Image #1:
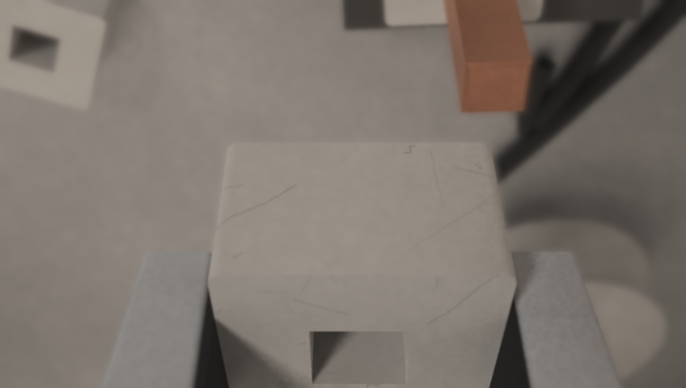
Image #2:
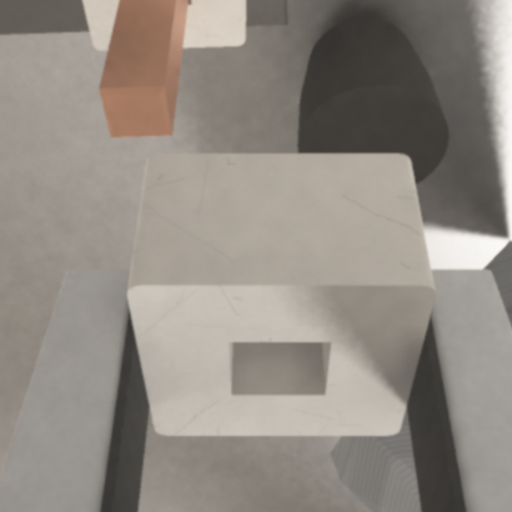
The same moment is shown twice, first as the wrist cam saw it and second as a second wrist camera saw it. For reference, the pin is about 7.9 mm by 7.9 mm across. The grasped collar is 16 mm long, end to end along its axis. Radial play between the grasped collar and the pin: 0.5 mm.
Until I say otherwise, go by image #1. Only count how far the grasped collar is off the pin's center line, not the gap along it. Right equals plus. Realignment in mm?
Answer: 17.0 mm
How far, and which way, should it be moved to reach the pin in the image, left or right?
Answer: 17.0 mm right
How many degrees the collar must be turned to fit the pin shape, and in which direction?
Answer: 2° counterclockwise
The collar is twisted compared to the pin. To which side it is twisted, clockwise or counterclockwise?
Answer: Clockwise
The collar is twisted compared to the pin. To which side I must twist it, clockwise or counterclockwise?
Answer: Counterclockwise
